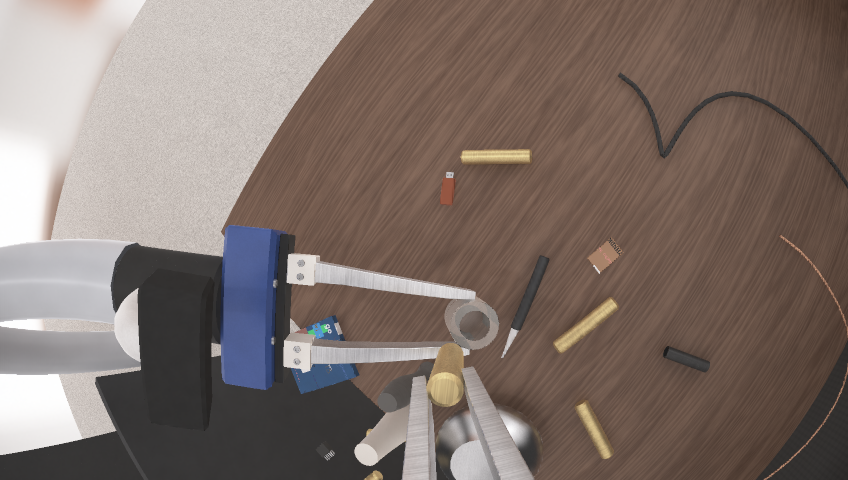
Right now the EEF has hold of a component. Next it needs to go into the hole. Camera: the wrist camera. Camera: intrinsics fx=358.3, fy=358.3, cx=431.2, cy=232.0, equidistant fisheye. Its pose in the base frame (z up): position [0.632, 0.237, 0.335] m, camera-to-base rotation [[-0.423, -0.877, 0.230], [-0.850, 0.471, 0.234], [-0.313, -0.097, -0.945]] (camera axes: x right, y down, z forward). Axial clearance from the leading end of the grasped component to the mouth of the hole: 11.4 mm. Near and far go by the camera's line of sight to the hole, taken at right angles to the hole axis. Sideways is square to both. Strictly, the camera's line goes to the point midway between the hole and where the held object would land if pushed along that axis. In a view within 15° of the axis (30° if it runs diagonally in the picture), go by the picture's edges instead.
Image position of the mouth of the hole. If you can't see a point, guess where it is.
[475, 325]
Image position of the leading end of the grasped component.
[450, 354]
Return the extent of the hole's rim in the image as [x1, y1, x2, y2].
[459, 310, 490, 340]
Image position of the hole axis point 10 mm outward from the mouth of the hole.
[478, 329]
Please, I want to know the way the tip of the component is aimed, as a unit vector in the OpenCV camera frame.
[0.09, 0.13, 0.99]
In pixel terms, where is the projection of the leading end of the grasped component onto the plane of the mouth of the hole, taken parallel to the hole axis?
[448, 349]
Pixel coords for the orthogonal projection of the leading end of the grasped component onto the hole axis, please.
[478, 330]
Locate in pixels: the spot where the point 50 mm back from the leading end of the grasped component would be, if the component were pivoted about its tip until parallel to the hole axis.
[463, 385]
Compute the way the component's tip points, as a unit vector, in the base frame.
[0.08, 0.22, -0.97]
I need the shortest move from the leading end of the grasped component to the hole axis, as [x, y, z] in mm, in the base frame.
[6.2, -20.1, -5.3]
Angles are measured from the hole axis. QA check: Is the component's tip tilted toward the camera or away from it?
The tip is tilted 8.7° away from the camera.
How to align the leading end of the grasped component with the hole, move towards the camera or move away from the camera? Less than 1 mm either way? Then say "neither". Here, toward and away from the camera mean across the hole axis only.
Towards
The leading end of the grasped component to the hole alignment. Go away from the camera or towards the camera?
Towards
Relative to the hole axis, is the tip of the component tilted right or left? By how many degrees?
Right, 4.9 degrees
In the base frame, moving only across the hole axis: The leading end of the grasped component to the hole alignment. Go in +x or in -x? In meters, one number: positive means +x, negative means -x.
0.006
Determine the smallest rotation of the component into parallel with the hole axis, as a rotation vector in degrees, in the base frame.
[6, -8, -1]
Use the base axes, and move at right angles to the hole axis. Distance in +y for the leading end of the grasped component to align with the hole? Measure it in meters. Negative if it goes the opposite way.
-0.020
